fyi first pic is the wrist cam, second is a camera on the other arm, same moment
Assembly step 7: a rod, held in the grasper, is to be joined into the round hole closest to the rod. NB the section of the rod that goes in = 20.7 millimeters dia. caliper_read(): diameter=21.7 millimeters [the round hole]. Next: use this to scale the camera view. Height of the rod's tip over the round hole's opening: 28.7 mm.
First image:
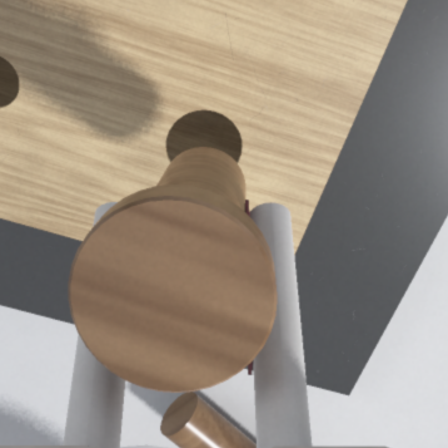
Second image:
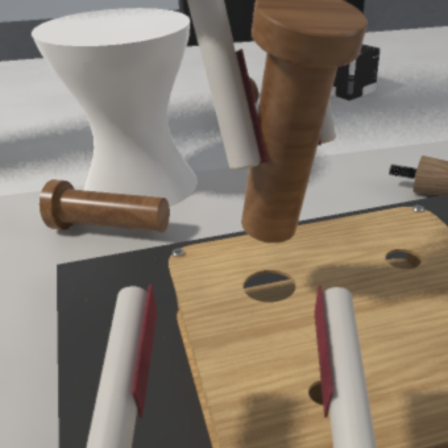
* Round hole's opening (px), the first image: (204, 147)
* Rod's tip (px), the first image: (203, 188)
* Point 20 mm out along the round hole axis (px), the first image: (203, 175)
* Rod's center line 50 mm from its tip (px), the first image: (185, 250)
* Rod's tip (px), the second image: (268, 224)
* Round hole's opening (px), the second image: (269, 285)
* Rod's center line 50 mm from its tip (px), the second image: (295, 94)
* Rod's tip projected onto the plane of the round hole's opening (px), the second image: (269, 286)
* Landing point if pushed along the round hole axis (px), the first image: (204, 146)
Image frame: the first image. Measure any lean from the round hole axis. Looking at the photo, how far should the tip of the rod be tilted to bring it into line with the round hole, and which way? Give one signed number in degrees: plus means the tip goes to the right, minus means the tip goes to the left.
-3°
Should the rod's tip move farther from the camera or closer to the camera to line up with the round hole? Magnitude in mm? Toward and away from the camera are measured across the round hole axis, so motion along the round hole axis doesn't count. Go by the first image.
0 mm
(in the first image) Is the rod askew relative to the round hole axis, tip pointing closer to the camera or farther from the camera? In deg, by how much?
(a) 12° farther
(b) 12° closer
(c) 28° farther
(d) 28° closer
a
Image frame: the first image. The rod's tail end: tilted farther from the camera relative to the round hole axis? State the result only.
No
